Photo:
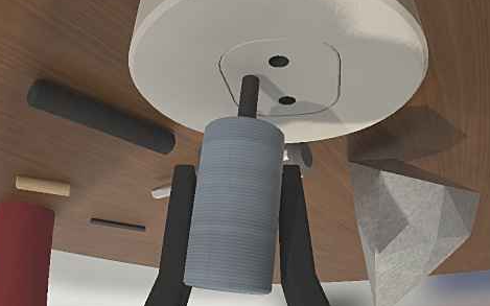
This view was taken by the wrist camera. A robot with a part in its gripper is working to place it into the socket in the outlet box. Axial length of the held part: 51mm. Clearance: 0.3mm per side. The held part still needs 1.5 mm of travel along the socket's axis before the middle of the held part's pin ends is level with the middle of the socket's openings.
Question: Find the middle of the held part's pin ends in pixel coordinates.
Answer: [250, 97]
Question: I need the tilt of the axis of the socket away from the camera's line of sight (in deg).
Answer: 57°
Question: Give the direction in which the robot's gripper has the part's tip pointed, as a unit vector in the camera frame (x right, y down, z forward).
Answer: [0.11, -0.96, 0.25]
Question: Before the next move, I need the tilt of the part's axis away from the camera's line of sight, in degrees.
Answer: 60°
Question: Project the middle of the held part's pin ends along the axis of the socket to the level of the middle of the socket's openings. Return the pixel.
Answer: [250, 92]
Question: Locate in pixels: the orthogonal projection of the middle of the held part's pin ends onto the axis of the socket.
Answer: [283, 87]
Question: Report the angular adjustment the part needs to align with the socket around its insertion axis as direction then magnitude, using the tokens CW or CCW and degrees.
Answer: CCW 13
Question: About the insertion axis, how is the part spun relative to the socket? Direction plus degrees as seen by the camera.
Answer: CW 13°
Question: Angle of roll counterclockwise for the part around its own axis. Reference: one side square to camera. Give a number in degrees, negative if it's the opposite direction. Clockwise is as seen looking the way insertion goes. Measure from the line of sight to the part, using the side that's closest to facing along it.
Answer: 2
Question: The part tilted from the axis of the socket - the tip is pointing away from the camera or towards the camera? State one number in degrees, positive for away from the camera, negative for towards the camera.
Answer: -1
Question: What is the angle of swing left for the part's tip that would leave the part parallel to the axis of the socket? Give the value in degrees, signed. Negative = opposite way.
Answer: 5
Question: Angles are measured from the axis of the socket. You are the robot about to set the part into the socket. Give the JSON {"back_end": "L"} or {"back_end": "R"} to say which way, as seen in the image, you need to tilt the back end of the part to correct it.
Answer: {"back_end": "R"}
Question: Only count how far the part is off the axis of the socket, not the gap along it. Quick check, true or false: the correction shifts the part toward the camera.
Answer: True
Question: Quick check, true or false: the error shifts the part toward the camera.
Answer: False
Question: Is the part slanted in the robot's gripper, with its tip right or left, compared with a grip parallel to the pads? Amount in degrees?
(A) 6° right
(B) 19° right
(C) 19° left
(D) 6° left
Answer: A
